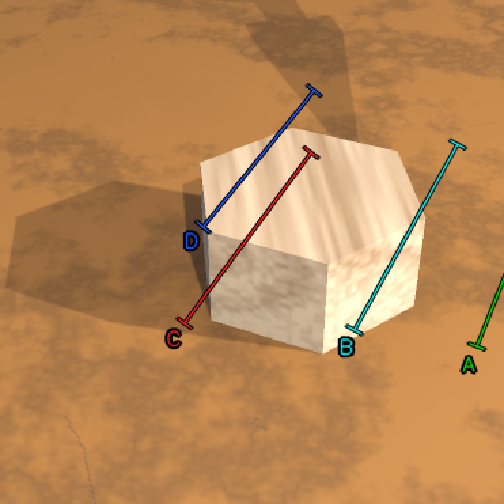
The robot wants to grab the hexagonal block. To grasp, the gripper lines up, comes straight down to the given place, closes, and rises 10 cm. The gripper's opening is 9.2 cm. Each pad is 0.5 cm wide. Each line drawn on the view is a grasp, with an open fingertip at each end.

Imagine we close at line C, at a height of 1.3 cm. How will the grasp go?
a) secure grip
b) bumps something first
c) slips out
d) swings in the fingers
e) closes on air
a
